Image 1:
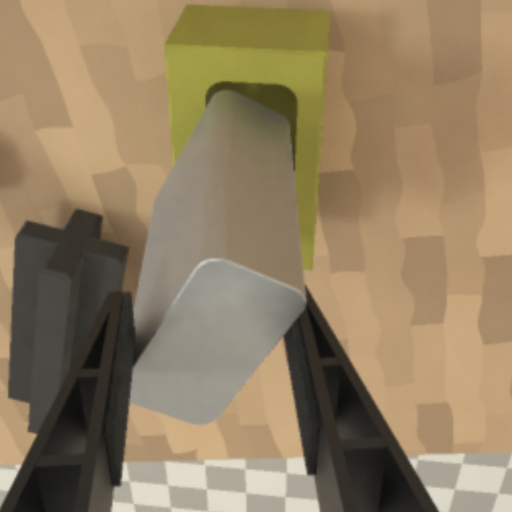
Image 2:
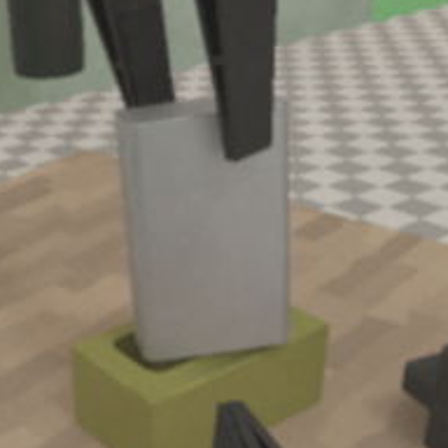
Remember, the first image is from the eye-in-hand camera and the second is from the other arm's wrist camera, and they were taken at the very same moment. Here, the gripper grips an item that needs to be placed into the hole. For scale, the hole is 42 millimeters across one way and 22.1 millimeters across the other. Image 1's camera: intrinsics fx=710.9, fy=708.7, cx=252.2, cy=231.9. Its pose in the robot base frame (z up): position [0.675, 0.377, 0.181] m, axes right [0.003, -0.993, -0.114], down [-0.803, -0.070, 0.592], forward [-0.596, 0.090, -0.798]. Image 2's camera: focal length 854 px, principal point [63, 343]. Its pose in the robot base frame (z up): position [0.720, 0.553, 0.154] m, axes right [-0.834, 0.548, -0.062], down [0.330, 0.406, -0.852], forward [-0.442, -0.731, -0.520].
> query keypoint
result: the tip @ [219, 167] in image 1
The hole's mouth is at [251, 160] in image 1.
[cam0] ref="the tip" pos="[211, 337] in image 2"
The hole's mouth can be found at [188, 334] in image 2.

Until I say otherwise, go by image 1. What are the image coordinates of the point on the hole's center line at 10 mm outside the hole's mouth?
[246, 181]
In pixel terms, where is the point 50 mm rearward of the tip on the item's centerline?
[210, 301]
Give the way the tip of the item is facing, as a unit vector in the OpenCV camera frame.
[0.00, -0.60, 0.80]
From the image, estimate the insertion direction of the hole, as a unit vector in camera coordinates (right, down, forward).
[0.11, -0.59, 0.80]
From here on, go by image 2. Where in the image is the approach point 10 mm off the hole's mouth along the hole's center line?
[189, 303]
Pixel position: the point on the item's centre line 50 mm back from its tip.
[201, 159]
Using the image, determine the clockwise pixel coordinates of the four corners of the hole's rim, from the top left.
[106, 342], [218, 297], [270, 325], [155, 376]
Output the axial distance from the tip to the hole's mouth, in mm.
2.1 mm
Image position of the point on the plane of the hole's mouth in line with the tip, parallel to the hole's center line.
[210, 343]
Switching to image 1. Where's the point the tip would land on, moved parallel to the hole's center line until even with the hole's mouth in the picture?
[220, 162]
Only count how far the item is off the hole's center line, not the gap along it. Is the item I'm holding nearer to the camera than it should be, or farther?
It's farther than it should be.
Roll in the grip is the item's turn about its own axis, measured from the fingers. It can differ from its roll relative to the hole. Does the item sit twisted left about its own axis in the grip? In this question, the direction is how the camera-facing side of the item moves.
No
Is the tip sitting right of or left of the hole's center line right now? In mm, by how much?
Left, 7.3 mm
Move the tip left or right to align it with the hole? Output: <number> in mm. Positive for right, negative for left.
7.3
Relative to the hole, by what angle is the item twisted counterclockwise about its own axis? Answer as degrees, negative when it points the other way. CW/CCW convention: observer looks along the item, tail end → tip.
-28
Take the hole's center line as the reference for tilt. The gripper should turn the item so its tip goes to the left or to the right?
So the tip goes to the right.
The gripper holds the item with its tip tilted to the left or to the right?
The tip is tilted to the left.
